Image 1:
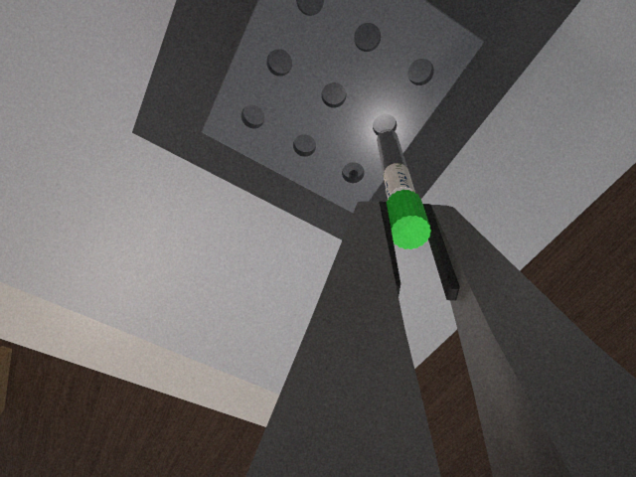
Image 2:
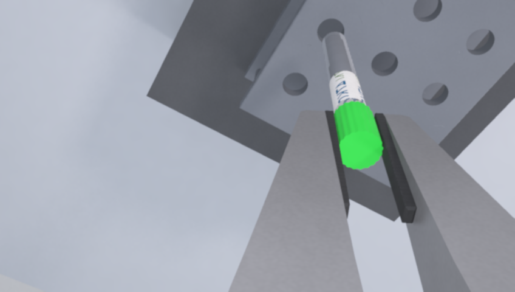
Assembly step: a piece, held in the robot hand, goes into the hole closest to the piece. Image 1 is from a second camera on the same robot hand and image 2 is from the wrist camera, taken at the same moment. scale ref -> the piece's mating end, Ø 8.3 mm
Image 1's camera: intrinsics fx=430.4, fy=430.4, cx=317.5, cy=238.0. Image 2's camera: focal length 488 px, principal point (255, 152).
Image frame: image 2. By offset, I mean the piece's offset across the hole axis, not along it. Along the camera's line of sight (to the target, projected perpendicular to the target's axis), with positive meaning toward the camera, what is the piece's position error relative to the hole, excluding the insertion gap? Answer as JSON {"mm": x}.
{"mm": 1}

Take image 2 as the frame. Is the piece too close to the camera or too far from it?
Too close
